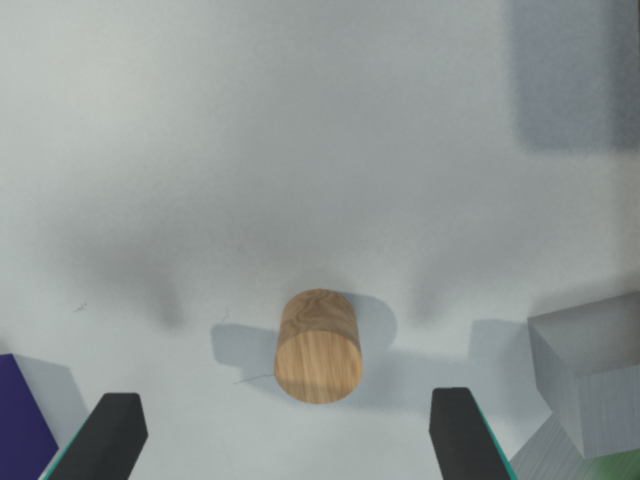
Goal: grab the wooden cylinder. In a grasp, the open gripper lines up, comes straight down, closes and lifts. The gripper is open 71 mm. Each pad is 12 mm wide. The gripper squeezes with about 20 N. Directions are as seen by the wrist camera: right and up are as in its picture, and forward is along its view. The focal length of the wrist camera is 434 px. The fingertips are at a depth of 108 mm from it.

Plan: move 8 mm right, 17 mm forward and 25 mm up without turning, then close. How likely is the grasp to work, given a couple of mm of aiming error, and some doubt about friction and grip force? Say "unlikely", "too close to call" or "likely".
too close to call

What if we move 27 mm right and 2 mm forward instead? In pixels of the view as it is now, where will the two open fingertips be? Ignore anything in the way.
[252, 411] and [533, 407]

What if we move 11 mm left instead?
[101, 414] and [385, 409]

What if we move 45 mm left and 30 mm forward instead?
[41, 377] and [264, 373]

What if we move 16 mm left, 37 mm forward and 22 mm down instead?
[143, 434] and [354, 430]

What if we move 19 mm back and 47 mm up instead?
[109, 222] and [452, 216]
